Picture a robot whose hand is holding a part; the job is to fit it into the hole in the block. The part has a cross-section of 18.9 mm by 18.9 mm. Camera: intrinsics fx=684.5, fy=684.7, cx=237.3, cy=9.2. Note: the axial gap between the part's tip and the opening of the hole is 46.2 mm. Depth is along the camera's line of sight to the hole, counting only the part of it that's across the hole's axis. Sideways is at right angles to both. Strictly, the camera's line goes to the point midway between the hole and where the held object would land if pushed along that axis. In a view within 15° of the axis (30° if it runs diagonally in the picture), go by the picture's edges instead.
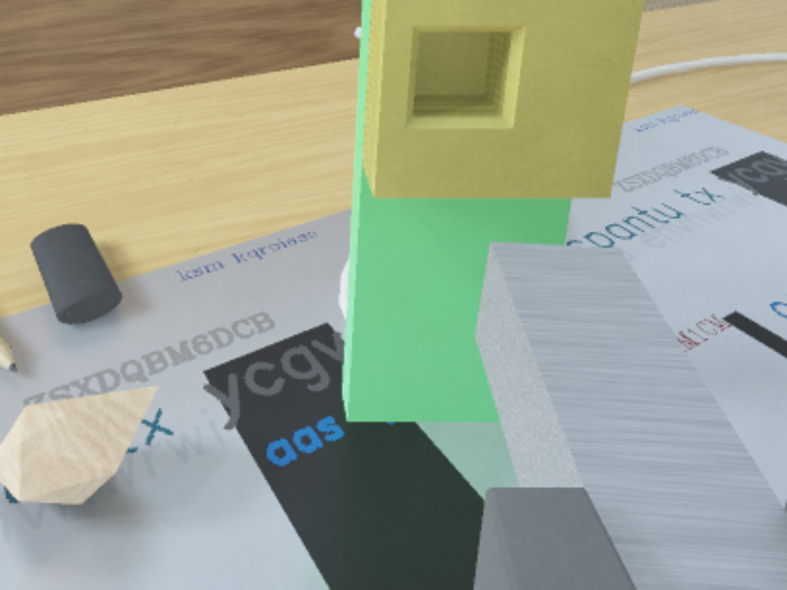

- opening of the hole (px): (464, 78)
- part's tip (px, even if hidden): (543, 291)
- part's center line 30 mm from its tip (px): (631, 487)
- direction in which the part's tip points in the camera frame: [0.08, -0.38, 0.92]
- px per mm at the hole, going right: 4.8
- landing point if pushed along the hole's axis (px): (454, 148)

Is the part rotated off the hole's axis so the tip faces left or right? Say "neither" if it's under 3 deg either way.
right

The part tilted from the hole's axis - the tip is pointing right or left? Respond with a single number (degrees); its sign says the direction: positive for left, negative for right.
-6.8

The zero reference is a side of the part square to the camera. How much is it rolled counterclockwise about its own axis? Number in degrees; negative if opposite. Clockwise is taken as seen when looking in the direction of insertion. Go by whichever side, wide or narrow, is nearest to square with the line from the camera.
-26.7

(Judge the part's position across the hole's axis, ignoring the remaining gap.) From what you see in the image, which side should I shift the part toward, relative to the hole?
The right

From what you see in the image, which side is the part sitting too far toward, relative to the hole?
The left

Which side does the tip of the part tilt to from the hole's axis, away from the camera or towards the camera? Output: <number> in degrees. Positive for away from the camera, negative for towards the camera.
-1.9

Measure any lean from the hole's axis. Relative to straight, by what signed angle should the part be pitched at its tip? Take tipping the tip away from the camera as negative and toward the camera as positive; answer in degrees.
-1.9°

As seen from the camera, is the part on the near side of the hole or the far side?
far

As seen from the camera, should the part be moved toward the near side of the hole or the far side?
near

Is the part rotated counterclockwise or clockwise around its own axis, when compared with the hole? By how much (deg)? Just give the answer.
0.0 deg
